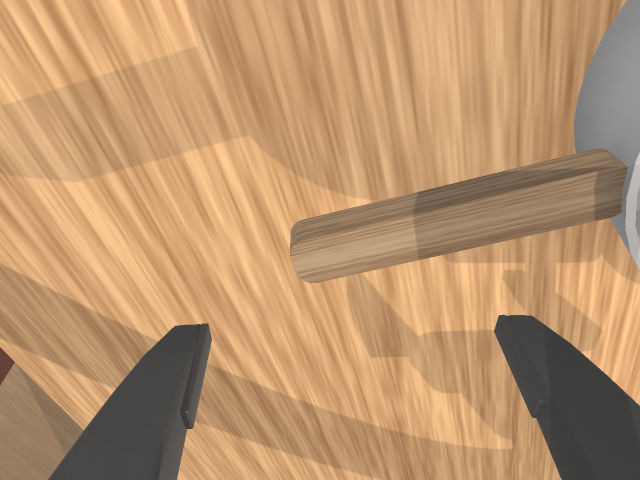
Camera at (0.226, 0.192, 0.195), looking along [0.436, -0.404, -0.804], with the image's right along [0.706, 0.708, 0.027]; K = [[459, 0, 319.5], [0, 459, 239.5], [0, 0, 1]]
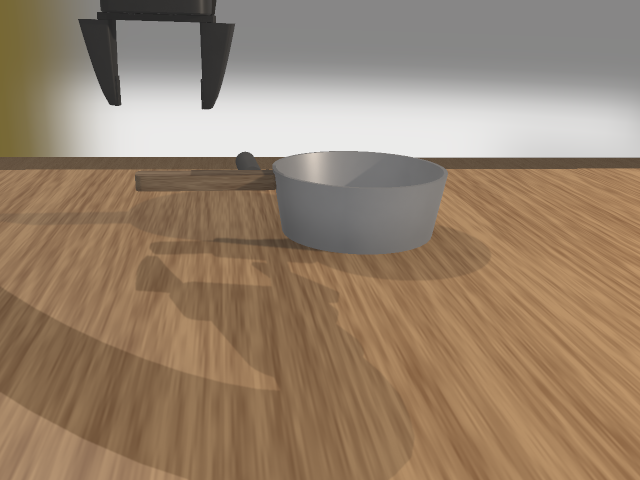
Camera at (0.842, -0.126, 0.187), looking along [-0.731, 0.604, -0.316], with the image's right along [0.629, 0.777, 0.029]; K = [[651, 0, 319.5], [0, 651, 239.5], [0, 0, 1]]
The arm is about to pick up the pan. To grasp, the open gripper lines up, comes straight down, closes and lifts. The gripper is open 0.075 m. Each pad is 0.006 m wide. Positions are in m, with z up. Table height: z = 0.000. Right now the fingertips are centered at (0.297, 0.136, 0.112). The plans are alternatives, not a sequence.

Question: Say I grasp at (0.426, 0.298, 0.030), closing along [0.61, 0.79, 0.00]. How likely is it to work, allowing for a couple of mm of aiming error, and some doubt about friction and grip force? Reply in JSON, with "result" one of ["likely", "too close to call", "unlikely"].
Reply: {"result": "unlikely"}

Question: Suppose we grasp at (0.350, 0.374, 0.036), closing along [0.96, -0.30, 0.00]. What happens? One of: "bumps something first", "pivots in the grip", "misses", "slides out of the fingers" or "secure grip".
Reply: bumps something first

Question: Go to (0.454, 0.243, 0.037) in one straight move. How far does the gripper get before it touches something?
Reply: About 0.173 m

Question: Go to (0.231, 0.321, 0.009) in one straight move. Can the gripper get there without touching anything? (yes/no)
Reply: no

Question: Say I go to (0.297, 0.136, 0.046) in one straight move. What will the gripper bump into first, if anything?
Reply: The pan
